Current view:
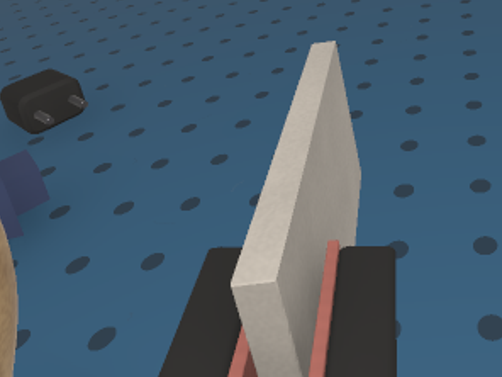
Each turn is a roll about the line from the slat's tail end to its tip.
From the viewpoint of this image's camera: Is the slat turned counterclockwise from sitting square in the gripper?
Yes

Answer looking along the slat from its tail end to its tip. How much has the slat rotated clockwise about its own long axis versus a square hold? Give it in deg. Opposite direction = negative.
-8

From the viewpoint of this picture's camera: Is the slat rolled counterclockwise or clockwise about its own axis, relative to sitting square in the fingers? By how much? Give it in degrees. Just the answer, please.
8° counterclockwise
